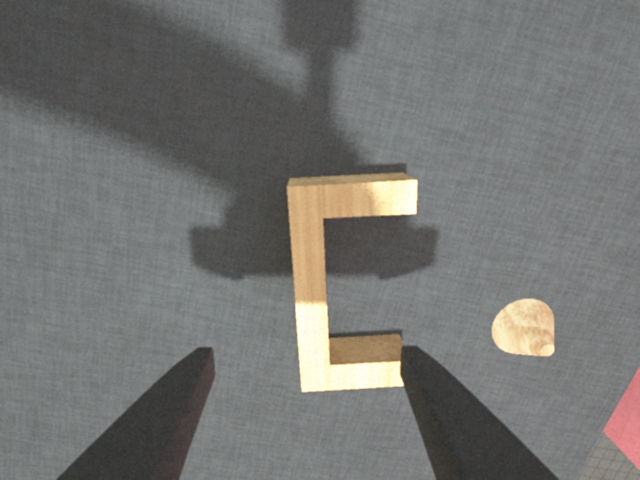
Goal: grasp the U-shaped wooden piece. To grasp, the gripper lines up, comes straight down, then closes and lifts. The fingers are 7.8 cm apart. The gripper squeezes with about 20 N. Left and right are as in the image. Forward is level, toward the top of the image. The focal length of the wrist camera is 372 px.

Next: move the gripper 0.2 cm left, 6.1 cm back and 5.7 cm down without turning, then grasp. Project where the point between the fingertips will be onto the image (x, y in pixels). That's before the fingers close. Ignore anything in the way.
(306, 388)

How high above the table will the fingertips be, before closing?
1.7 cm

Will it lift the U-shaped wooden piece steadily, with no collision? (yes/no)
no

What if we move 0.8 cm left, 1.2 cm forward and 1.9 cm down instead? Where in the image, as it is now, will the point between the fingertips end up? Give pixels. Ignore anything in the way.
(290, 313)

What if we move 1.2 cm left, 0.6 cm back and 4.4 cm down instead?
(285, 320)

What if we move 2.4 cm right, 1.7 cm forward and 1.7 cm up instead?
(373, 346)

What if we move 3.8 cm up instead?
(308, 431)
